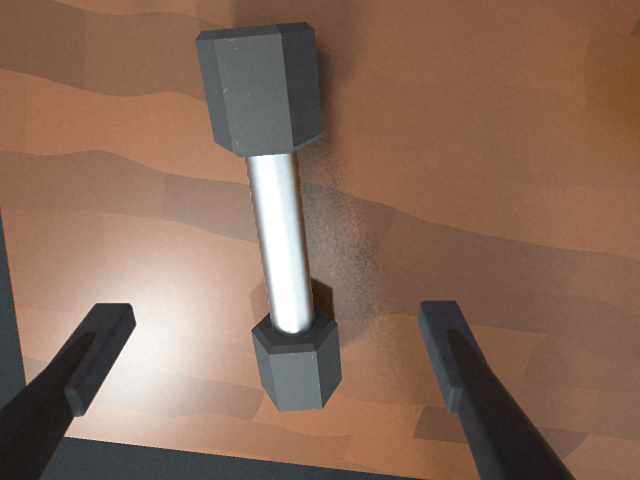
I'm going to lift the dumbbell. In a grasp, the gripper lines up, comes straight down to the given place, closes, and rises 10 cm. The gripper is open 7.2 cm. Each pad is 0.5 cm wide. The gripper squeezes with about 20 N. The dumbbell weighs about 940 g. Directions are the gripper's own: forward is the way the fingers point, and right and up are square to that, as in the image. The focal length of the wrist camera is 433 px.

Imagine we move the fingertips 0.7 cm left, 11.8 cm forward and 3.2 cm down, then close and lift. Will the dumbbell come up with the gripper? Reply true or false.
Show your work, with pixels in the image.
Open fingertips: [214, 227] and [350, 227]
Their height above the table: 0.6 cm
Way in: clear.
The fingers overlap it by 2.7 cm from their tips.
Width at the pads: 2.4 cm
Once gripped, the pads press on it about 5° from head-on.
Weight: about 940 g
Center of mass: [282, 242], 0.1 cm horizontally from the middle of where it's gripped
The pads can hold that.
Answer: true
